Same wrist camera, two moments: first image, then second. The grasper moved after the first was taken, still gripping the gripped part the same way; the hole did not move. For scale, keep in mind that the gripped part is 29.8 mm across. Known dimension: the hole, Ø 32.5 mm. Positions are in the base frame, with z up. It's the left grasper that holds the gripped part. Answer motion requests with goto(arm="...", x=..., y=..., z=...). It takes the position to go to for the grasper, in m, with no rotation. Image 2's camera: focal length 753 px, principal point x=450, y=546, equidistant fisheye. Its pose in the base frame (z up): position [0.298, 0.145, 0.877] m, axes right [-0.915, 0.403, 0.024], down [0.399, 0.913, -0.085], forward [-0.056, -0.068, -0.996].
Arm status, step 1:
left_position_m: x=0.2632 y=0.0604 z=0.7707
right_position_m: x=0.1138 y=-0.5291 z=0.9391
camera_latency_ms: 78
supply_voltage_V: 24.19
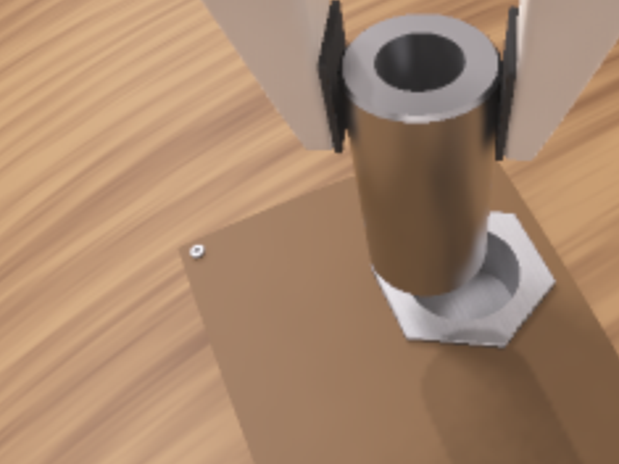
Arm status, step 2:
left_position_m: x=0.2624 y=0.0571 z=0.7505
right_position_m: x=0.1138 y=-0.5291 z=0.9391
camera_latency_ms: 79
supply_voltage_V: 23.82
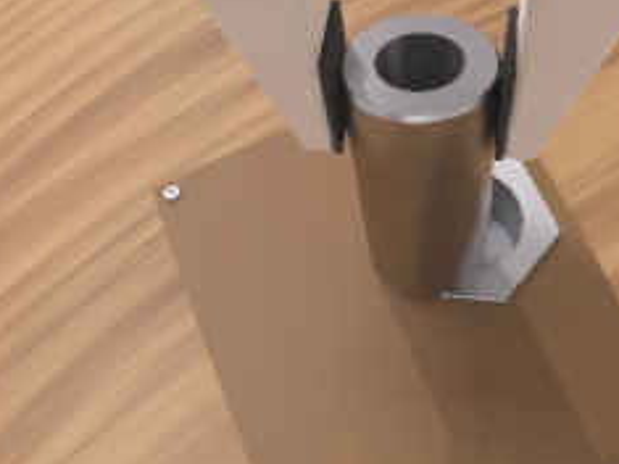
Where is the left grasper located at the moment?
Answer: x=0.2624 y=0.0571 z=0.7505
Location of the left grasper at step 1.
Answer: x=0.2632 y=0.0604 z=0.7707
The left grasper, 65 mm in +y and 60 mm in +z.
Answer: goto(arm="left", x=0.2624, y=0.1221, z=0.8105)
